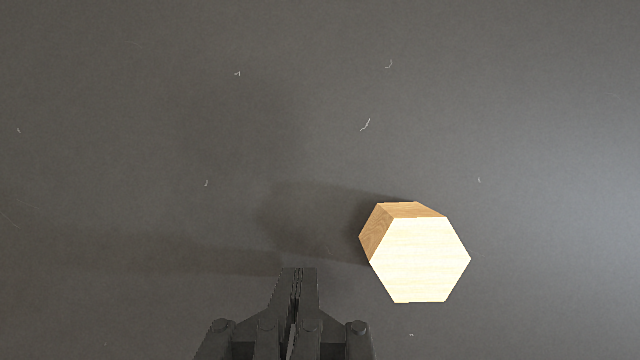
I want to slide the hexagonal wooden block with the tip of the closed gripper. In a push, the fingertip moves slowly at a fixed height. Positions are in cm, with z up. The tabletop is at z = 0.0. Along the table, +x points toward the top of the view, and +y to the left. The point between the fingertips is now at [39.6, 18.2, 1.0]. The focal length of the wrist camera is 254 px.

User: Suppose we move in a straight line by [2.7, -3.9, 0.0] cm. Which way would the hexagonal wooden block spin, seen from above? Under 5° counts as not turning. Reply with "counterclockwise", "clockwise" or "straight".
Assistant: clockwise

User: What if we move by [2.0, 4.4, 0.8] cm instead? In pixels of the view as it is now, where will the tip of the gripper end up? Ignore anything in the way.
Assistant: [191, 243]
